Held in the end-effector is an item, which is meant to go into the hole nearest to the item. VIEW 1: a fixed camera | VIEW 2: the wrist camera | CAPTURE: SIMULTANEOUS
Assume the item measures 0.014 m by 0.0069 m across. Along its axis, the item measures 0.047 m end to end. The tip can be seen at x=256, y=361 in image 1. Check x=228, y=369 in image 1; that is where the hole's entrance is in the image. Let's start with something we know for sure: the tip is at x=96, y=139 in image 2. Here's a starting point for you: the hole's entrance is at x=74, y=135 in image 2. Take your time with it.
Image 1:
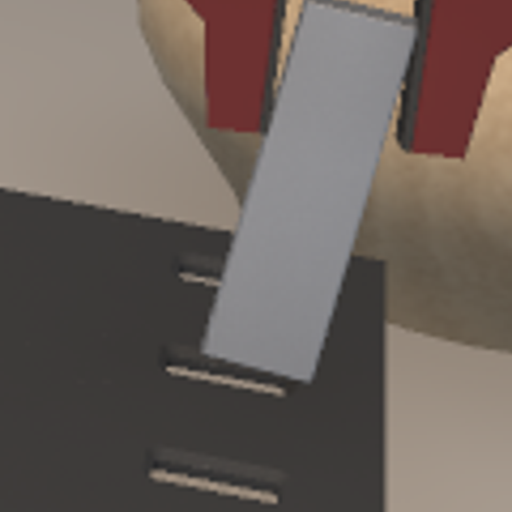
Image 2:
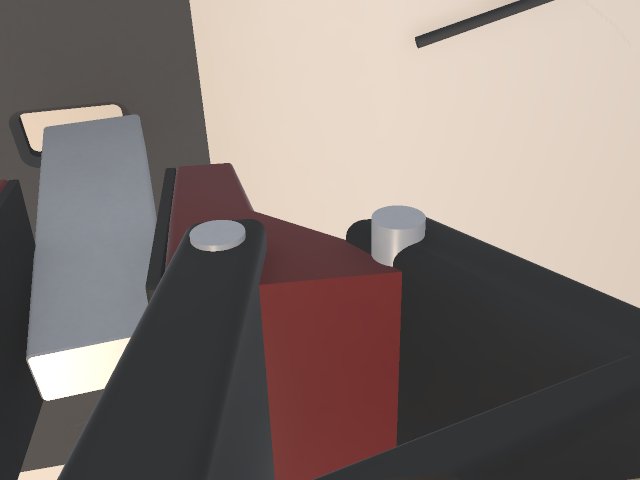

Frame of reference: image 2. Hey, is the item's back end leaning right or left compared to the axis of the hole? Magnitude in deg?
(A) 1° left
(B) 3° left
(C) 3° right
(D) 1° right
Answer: C
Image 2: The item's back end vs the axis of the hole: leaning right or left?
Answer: right
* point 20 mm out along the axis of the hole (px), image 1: x=259, y=224
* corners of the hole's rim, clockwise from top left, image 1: x=170, y=346, x=288, y=369, x=287, y=392, x=167, y=368
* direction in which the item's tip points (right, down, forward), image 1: [-0.20, 0.93, 0.31]
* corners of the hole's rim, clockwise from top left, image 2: x=15, y=118, x=119, y=108, x=129, y=151, x=30, y=162
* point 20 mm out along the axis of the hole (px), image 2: x=66, y=219
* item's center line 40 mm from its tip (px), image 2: x=104, y=317
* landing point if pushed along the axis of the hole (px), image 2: x=96, y=133
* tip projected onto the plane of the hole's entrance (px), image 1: x=253, y=374
